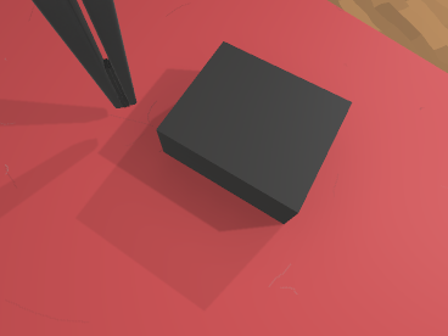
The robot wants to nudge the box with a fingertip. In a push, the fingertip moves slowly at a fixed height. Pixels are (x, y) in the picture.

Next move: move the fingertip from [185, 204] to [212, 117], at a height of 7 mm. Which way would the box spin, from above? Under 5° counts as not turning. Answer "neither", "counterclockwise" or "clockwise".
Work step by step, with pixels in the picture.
In the picture, it goes mostly up.
The center of mass is at [252, 128]. Projected to the push's height, it's at [250, 135].
The push's line passes left of the center of mass.
Pushing up, left of the center of mass, turns it clockwise.
Answer: clockwise
